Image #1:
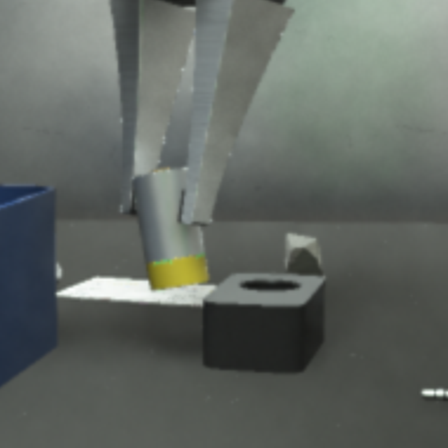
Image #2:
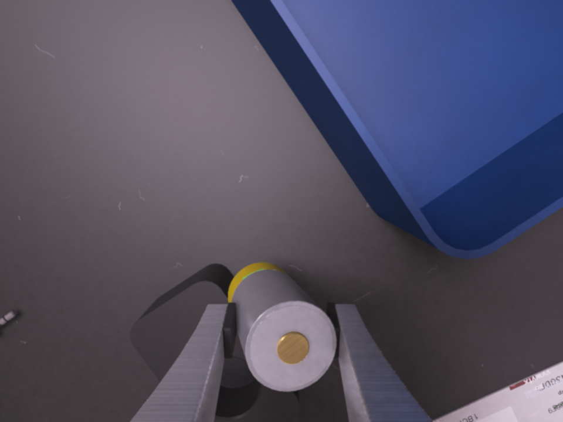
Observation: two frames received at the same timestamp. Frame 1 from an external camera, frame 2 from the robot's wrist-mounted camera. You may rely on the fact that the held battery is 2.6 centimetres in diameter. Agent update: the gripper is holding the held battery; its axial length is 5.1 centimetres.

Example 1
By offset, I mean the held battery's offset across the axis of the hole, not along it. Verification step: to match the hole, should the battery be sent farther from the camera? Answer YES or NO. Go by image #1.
YES

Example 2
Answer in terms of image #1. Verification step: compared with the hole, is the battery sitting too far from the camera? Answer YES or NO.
NO

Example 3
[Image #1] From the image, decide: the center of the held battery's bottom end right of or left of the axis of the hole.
left

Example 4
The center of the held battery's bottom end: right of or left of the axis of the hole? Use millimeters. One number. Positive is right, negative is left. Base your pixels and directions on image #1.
-39.3

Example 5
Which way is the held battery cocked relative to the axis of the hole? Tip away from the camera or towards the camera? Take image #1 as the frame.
towards

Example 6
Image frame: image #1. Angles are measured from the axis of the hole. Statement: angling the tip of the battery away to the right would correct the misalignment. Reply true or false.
false
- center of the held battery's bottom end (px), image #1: [179, 286]
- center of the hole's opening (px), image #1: [270, 285]
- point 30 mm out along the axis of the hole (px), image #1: [270, 218]
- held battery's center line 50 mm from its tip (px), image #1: [160, 172]
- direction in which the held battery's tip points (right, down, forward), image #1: [0.17, 0.99, -0.03]
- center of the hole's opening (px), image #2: [226, 388]
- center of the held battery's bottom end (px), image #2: [260, 294]
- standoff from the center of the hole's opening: 2.7 mm
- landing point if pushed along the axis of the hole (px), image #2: [261, 292]
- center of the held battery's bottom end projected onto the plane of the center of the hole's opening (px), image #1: [179, 292]

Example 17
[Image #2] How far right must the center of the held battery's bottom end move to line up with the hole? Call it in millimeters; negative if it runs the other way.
-6.2

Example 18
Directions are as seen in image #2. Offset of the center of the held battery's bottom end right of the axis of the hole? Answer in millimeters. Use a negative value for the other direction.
6.2

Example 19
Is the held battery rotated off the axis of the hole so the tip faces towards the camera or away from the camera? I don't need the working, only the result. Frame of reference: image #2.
away

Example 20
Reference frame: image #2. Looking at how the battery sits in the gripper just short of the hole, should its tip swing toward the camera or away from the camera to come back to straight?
Its tip should swing 3.9° toward the camera.
